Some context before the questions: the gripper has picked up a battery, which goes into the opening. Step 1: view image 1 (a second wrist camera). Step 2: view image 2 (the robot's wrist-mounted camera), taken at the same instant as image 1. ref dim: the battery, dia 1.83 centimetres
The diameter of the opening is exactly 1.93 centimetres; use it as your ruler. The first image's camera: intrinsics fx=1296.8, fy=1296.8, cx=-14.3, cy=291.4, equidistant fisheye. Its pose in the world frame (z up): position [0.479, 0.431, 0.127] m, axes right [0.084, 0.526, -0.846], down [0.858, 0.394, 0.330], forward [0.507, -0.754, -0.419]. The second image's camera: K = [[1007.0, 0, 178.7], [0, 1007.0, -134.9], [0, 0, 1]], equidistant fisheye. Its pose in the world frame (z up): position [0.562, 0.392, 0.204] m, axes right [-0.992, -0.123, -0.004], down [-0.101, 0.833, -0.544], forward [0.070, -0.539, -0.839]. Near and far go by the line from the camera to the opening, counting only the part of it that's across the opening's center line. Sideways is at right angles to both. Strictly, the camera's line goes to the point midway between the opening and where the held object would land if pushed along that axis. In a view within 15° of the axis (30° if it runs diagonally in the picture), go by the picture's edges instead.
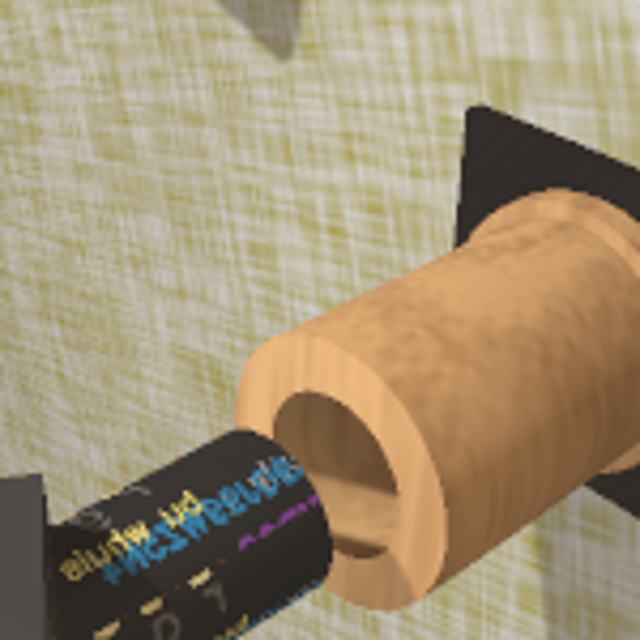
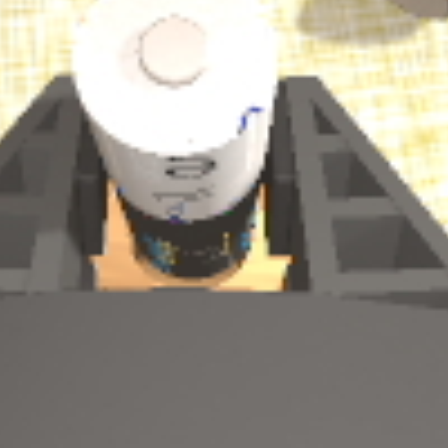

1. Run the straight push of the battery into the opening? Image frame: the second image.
Yes. It's lined up and straight, so push it straight in.
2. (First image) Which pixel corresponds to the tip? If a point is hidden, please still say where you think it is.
(273, 509)
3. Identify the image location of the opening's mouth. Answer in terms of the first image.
(333, 476)
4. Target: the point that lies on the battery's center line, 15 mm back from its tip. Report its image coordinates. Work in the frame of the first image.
(156, 577)
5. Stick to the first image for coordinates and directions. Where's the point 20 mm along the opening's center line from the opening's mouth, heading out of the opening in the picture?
(185, 559)
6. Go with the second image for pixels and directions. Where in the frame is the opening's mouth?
(190, 231)
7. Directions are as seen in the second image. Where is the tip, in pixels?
(192, 220)
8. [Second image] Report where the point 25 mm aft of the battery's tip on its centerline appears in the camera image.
(187, 175)
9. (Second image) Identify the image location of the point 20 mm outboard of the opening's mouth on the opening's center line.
(191, 201)
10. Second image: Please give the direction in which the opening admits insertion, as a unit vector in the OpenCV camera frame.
[0.00, 0.54, 0.84]
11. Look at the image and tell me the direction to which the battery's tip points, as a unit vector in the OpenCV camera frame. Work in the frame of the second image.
[0.04, 0.55, 0.84]
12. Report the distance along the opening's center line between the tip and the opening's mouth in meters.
0.0086 m
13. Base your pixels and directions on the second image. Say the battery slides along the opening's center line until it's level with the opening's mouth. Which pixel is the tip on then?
(192, 232)
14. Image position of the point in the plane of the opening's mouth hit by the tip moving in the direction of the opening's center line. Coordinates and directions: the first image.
(333, 474)
